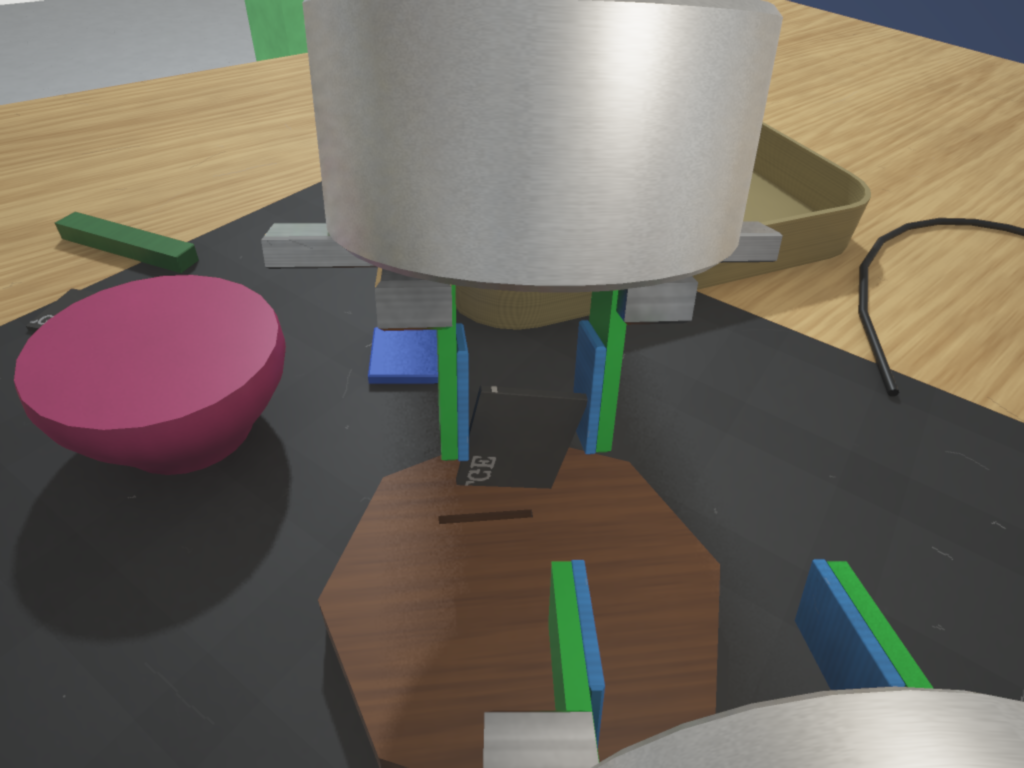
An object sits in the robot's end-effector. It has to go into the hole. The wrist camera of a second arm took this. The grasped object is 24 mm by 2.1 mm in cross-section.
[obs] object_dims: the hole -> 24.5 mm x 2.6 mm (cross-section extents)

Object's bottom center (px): [504, 484]
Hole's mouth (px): [486, 516]
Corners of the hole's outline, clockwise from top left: [438, 515], [531, 509], [533, 517], [438, 524]
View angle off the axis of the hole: 35 degrees
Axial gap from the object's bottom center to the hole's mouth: 12.9 mm
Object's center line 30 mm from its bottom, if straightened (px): [511, 397]
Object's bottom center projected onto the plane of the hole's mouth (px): [501, 514]
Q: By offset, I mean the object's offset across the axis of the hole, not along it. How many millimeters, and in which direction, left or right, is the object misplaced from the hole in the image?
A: 3.9 mm, right
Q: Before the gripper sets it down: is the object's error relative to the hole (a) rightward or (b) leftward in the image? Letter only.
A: a
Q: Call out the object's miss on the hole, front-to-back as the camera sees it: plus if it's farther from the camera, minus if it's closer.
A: +0.9 mm
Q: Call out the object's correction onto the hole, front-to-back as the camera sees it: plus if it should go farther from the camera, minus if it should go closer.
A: -0.9 mm
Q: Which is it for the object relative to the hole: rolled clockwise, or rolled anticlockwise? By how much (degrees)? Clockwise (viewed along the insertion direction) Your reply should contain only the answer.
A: Clockwise, 1 degree
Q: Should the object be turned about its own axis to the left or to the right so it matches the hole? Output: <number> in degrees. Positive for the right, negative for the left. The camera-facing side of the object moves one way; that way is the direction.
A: 1
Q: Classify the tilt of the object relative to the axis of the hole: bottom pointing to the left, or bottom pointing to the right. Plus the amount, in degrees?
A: Left, 9 degrees
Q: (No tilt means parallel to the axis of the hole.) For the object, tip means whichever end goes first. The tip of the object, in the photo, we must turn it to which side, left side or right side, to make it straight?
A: right
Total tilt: 9 degrees
